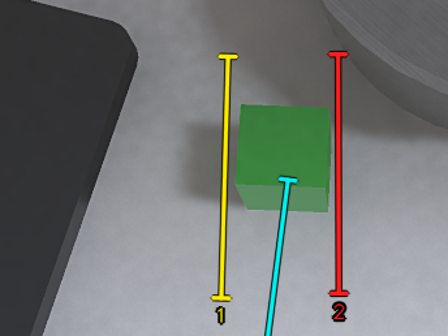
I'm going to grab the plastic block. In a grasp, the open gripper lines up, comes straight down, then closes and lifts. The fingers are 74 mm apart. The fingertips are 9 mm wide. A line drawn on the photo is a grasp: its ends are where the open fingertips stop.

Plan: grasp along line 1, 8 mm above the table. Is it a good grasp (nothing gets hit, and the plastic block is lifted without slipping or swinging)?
No
